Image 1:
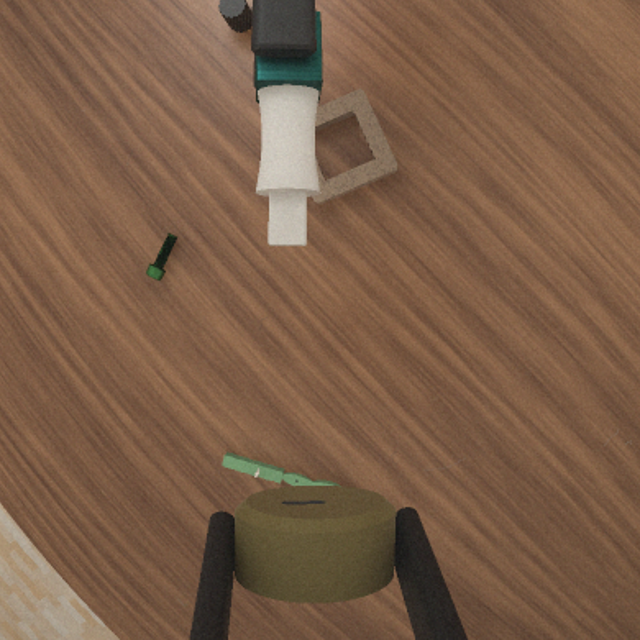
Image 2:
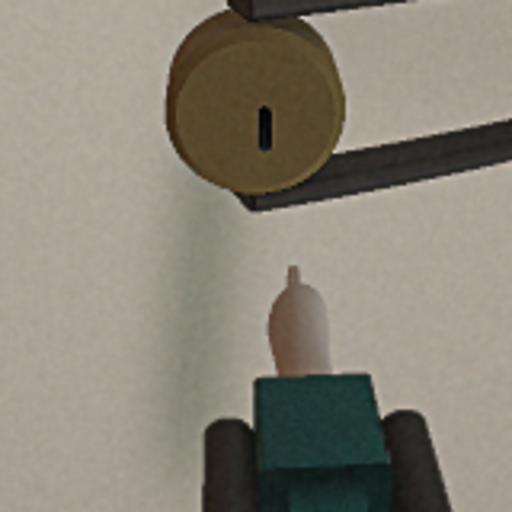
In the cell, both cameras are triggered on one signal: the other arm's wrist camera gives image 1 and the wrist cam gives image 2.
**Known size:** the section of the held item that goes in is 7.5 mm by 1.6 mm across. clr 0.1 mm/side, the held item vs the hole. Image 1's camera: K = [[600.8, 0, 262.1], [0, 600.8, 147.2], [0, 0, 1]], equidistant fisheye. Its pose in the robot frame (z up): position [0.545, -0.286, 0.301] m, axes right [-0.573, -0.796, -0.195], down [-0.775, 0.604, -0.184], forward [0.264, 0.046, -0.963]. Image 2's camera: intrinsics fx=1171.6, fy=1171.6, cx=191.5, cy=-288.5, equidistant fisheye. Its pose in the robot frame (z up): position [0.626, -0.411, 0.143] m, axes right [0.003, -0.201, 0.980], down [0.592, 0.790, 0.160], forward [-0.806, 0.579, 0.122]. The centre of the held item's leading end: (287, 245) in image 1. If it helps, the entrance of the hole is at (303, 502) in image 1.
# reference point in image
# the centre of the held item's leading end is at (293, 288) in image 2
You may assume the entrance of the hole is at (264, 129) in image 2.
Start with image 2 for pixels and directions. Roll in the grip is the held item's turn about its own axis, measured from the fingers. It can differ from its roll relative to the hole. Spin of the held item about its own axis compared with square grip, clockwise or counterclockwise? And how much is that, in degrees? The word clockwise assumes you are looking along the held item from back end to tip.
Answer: 0.0°
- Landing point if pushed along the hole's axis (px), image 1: (286, 505)
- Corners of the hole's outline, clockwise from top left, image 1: (283, 501), (323, 501), (324, 503), (283, 503)
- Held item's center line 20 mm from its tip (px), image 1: (288, 148)
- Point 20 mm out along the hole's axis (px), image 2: (269, 174)
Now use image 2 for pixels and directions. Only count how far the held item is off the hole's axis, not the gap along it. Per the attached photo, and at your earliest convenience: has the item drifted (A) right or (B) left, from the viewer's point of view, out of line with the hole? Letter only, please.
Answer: A
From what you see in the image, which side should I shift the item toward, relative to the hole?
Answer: The left
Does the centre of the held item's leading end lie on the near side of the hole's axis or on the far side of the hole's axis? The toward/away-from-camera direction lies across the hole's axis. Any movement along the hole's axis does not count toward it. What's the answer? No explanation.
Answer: Far side
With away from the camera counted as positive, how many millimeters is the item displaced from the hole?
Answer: 4 mm
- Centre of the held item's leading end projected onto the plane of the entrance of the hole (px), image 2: (275, 146)
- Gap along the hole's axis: 51 mm
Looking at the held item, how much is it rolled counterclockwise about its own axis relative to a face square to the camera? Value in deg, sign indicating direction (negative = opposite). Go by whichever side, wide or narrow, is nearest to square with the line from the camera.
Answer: -6.8
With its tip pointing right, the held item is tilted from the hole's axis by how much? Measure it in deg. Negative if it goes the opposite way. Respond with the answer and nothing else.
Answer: -0.3
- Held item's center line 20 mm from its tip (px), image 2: (303, 367)
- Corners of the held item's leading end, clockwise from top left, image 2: (287, 264), (299, 263), (299, 311), (286, 312)
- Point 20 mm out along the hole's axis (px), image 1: (304, 403)
